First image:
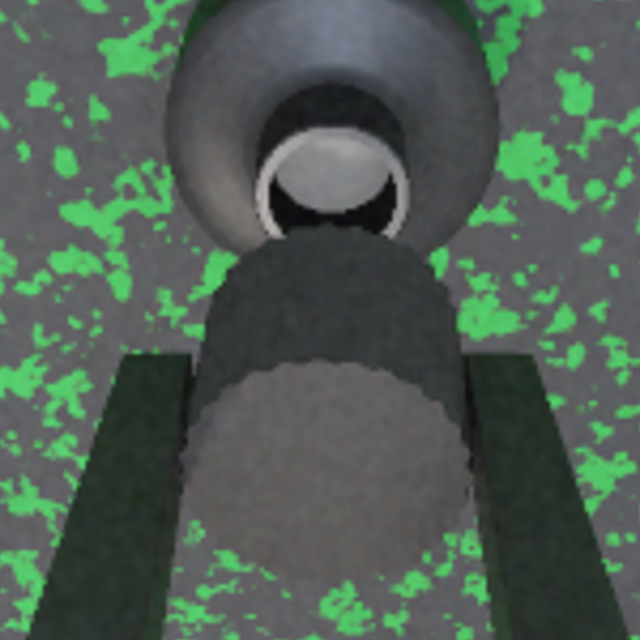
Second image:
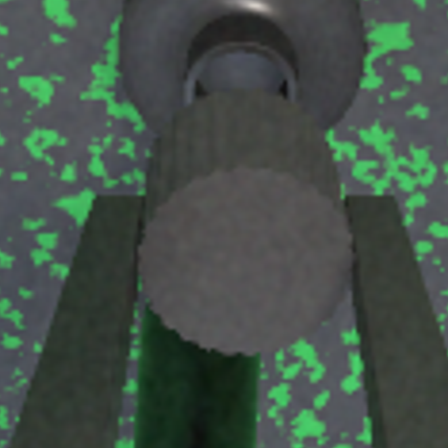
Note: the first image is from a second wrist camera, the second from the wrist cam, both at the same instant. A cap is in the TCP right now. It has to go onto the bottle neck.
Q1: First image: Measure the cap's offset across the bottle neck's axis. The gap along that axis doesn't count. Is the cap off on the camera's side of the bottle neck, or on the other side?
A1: the other side
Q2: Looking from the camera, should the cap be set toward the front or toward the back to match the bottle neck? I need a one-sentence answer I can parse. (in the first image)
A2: It should be set toward the front.
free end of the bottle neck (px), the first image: [332, 198]
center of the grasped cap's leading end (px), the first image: [332, 336]
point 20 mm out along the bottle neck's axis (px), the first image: [333, 282]
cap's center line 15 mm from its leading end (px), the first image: [328, 427]
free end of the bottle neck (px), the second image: [241, 96]
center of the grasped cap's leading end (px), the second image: [241, 174]
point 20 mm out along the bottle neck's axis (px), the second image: [240, 158]
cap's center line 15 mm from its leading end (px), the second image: [244, 231]
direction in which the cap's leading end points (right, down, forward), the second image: [-0.03, -0.34, 0.94]
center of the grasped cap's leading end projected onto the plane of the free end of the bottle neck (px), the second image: [241, 86]
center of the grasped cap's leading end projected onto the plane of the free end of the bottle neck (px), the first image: [331, 211]
